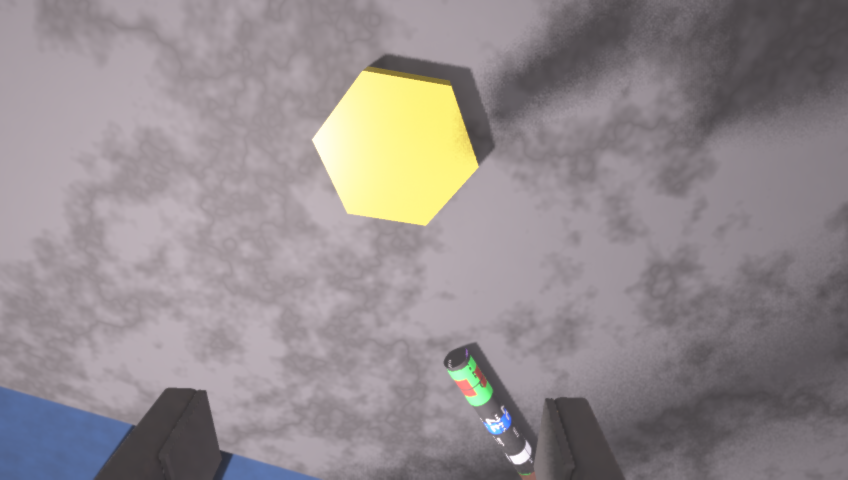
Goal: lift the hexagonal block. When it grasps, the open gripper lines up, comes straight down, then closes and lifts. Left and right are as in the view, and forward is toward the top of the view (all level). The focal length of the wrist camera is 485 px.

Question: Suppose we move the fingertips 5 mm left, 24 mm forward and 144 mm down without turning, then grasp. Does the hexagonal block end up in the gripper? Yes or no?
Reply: No

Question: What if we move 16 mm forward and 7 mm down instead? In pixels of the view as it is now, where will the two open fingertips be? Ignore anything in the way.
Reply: [214, 349] and [539, 357]

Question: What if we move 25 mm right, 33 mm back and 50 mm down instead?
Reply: [362, 383] and [572, 388]
